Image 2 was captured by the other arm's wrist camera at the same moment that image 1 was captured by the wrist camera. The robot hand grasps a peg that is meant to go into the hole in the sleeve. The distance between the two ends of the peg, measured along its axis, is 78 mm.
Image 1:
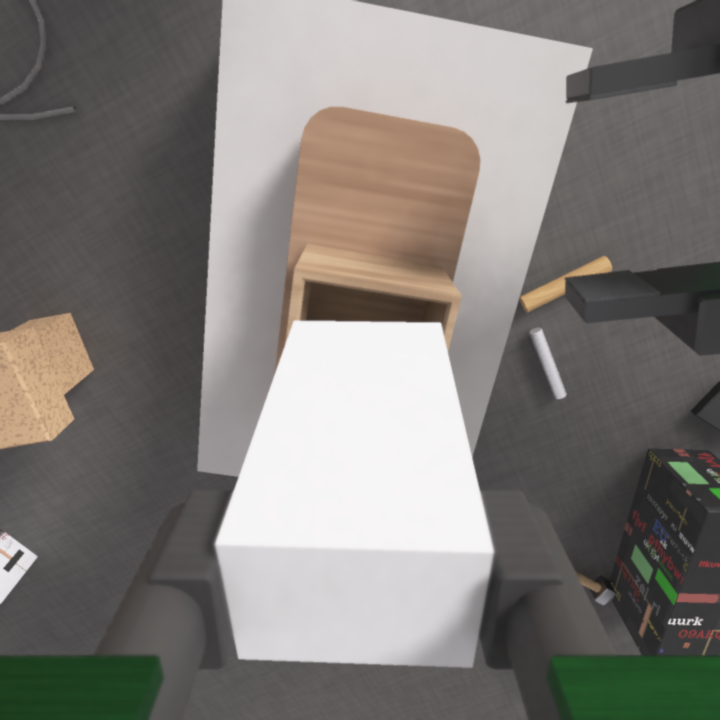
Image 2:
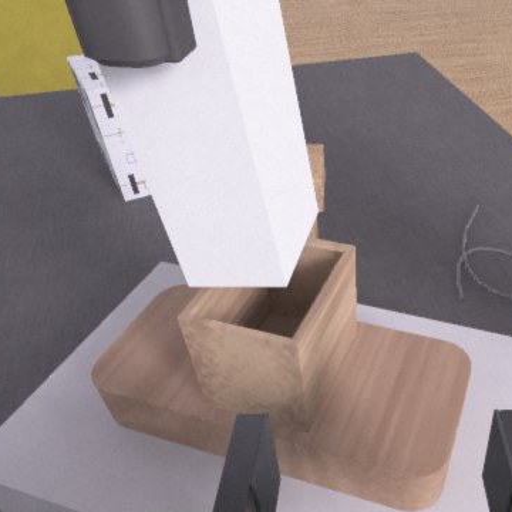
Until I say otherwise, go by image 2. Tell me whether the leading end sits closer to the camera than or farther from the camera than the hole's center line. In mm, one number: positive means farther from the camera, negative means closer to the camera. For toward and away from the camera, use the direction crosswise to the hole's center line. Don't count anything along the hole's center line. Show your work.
Image 2: leading end at [258, 246], hole at [272, 279]
Image 1: leading end at [366, 367], hole at [367, 342]
Let g be the gap along the axis, d the offset away from image 2's camera, and s the offset to the right in image 2
s ≈ -2.7 mm
In image 2 it looks 10.4 mm out along the axis: 0.79 g + 0.62 d + 0.01 s = 10.4
In image 1 it looks -0.6 mm across the axis (right is positive): -0.95 d - 0.32 s = -0.6
Solving: g = 12.0 mm, d = 1.5 mm
So: 1.5
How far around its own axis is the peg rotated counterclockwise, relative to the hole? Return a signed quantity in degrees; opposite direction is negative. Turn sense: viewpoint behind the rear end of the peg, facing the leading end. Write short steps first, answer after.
Across its leading end, its midline runs from [214, 246] to [303, 245]
Matched to the hole, that would run from [217, 242] to [301, 250]
So it's rolled about 9° counterclockwise
So: 9
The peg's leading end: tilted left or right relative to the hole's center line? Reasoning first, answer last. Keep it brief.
Leading end at [258, 246]
50 mm back along its center line: [207, 68]
If it were straight, that would be at [228, 70]
The difference has a component of 20.4 px left
At about 4.28 px/mm, that's 20.4 / 4.28 = 4.8 mm
Its rear end leans asin(4.8 / 50) = 6° that way, so its leading end points right
So: Right
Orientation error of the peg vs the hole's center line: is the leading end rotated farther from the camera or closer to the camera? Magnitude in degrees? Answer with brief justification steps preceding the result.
Leading end at [258, 246]
50 mm back along its center line: [207, 68]
If it were straight, that would be at [228, 70]
The difference has a component of 5.7 px farther from the camera
At about 1.46 px/mm, that's 5.7 / 1.46 = 3.9 mm
Its rear end leans asin(3.9 / 50) = 4° that way, so its leading end points closer to the camera
So: 4 degrees closer
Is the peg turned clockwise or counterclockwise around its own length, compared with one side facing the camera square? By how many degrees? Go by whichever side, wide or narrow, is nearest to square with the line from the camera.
25 degrees clockwise
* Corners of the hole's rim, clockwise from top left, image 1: [304, 281], [448, 305], [425, 398], [292, 377]
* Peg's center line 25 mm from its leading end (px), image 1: [364, 417]
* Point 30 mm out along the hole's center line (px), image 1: [369, 383]
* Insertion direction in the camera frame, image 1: [0.00, -0.39, 0.92]
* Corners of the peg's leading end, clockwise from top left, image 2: [235, 213], [318, 211], [286, 286], [189, 286]
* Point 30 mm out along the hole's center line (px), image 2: [259, 194]
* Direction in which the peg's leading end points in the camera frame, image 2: [0.11, 0.74, 0.67]
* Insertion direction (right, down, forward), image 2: [0.00, 0.70, 0.71]
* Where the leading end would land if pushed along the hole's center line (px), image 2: [263, 277]
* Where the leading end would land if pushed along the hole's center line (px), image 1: [366, 351]
